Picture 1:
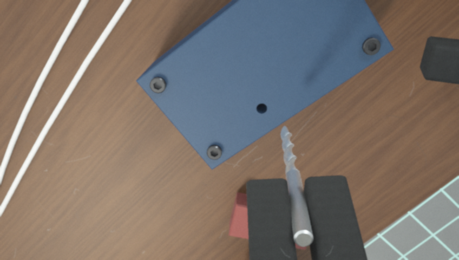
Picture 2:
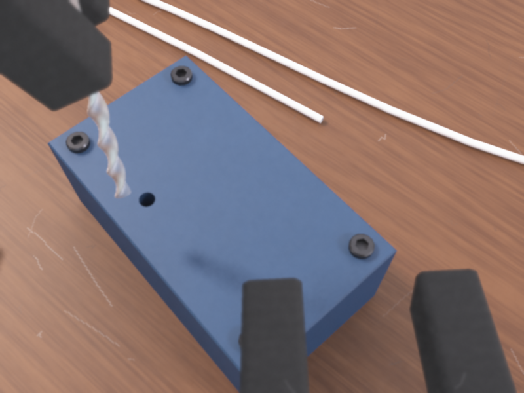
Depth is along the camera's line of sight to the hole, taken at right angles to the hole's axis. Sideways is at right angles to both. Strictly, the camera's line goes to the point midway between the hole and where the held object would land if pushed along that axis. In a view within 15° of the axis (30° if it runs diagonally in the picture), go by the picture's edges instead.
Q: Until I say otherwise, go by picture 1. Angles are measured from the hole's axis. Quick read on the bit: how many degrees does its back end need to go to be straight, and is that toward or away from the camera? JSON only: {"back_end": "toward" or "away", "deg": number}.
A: {"back_end": "away", "deg": 3}
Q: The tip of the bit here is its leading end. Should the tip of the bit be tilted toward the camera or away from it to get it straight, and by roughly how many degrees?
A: Toward the camera, 3°
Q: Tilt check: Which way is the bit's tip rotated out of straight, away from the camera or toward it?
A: The tip is rotated 3° away from the camera.
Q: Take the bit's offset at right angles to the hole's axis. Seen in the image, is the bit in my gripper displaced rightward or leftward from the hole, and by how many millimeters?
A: Rightward, 6.1 mm
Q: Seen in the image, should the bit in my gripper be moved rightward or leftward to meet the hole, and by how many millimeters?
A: Leftward, 6.1 mm
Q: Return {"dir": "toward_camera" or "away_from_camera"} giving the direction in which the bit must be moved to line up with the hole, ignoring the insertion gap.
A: {"dir": "toward_camera"}
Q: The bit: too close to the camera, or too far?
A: Too far
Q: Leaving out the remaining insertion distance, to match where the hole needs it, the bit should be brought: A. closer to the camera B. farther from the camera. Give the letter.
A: A
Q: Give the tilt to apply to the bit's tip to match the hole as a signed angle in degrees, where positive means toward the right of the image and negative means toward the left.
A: -2°
